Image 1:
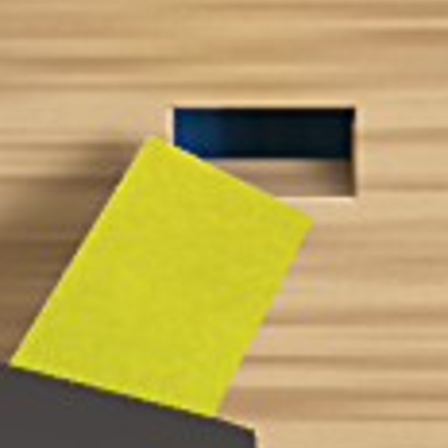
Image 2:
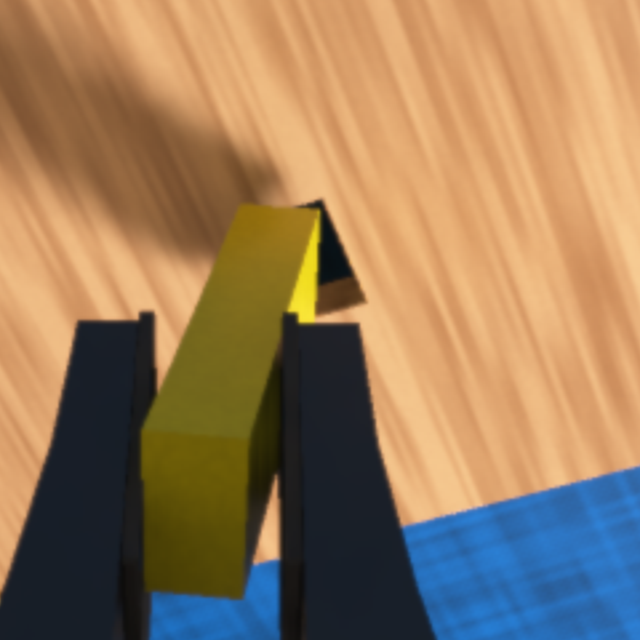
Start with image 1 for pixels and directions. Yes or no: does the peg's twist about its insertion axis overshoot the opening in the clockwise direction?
Yes
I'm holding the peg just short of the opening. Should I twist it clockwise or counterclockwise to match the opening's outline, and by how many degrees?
Counterclockwise, 21 degrees.
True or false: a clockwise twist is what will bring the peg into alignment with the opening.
False
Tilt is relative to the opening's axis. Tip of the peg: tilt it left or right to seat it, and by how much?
Left by 17°
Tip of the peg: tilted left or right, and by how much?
Right by 17°
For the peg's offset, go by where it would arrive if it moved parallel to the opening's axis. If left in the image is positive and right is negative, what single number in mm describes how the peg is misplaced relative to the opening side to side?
+3.0 mm
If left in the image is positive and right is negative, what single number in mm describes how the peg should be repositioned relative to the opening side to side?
-3.0 mm
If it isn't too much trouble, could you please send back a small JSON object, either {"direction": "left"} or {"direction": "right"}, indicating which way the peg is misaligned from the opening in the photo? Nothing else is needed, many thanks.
{"direction": "left"}
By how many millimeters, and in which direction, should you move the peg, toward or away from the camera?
1.7 mm toward the camera
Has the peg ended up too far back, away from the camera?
Yes
